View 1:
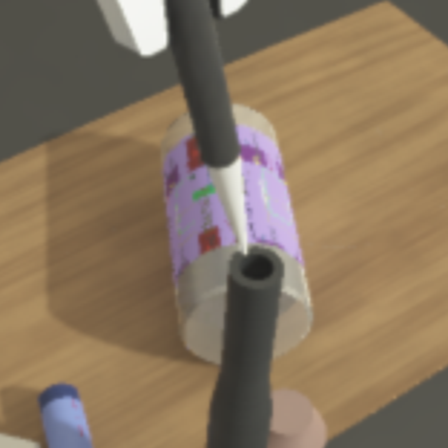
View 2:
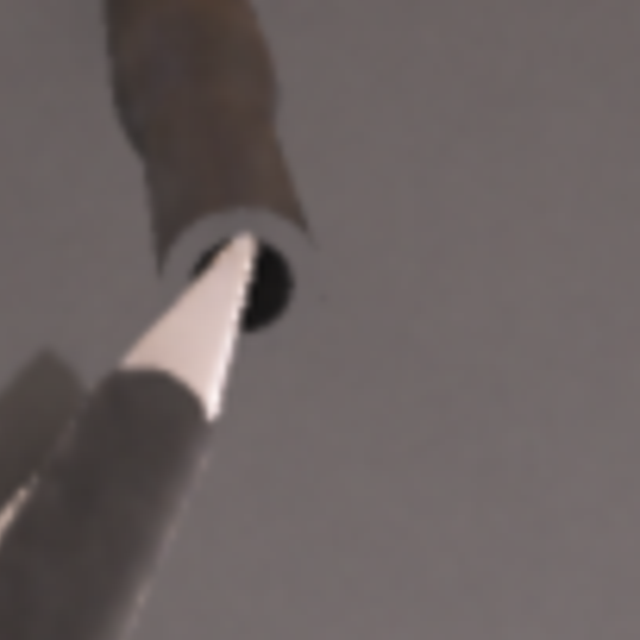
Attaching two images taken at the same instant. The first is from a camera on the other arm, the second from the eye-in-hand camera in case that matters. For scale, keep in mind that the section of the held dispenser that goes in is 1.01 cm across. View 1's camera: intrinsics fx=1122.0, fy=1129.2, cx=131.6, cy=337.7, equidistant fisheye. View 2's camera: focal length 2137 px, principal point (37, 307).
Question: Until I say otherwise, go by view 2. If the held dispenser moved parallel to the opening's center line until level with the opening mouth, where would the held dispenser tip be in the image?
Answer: (243, 236)

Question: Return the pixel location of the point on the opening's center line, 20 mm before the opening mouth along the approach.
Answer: (259, 360)

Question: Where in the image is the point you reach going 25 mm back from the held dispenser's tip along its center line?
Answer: (199, 328)

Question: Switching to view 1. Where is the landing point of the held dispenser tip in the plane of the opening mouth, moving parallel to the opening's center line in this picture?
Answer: (243, 257)

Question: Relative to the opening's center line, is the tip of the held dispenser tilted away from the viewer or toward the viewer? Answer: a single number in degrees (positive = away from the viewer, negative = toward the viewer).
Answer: 10

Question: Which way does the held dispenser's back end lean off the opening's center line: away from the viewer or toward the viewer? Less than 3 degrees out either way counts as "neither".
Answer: toward

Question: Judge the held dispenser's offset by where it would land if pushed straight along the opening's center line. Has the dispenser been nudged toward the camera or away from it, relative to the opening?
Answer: Away from it

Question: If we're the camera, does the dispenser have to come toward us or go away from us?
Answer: toward us

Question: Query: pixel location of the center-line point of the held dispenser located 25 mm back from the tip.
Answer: (232, 203)

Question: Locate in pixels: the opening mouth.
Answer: (256, 267)

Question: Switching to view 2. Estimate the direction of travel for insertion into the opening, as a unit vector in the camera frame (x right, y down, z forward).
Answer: [0.01, -0.36, 0.93]

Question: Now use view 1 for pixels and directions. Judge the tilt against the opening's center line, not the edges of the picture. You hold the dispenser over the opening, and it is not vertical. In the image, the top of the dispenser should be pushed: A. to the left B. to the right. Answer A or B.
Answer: B

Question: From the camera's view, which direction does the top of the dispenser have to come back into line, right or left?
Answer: Right

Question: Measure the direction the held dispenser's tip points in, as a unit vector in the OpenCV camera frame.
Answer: [0.21, 0.47, 0.86]

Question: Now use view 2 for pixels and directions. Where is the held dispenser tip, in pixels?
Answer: (245, 244)

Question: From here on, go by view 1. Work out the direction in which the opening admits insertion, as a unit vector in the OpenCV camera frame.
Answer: [0.01, 0.61, 0.79]

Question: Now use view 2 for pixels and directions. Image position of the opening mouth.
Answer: (241, 286)

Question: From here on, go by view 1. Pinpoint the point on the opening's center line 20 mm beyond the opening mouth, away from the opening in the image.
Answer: (261, 220)

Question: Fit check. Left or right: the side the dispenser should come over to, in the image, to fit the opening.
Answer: Right

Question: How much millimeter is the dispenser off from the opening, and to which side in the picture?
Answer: 4.1 mm to the left

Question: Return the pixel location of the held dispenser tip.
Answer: (244, 251)

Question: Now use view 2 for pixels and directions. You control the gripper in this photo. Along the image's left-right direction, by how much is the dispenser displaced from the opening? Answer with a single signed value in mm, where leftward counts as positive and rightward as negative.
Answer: -1.3 mm

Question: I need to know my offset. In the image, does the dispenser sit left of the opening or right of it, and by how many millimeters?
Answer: Right of it, 1.3 mm
